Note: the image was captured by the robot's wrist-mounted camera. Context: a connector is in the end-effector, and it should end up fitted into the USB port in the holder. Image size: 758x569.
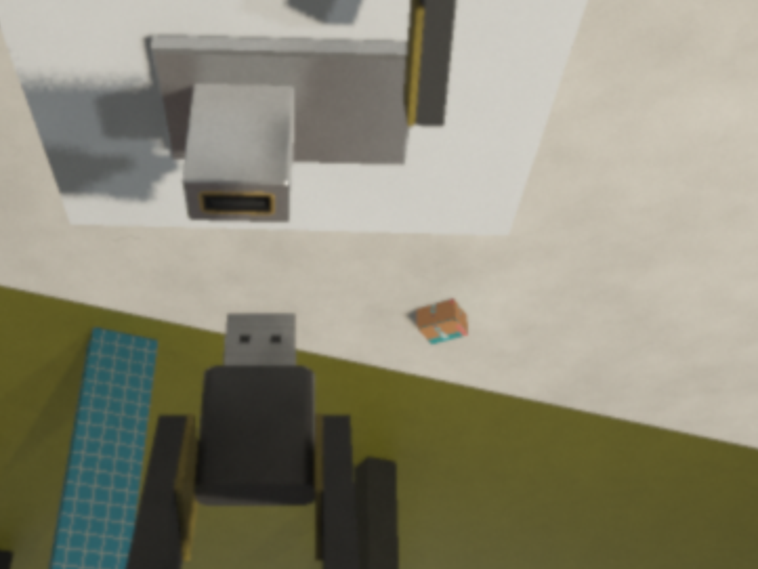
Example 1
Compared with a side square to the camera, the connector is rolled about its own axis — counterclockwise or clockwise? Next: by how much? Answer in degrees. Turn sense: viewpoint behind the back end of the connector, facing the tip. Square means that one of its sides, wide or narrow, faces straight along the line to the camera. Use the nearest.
counterclockwise, 4°

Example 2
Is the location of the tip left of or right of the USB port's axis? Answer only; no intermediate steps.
right

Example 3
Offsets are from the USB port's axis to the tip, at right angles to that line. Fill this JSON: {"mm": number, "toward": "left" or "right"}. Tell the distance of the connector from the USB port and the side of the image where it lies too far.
{"mm": 6, "toward": "right"}

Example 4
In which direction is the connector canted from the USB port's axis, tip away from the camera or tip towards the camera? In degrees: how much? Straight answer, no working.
away, 6°

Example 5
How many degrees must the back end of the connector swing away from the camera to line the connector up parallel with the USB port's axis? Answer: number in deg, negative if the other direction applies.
6

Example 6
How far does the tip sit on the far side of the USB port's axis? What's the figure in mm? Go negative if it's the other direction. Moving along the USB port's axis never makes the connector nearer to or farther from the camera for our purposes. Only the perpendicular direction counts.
6

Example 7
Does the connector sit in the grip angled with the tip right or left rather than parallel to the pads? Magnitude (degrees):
0°
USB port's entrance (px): [237, 203]
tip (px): [262, 320]
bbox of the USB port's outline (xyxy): [201, 193, 271, 212]
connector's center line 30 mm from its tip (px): [255, 473]
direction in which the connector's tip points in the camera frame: [0.00, -0.80, 0.60]

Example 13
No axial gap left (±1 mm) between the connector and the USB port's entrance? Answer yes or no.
no
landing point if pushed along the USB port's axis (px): [267, 226]
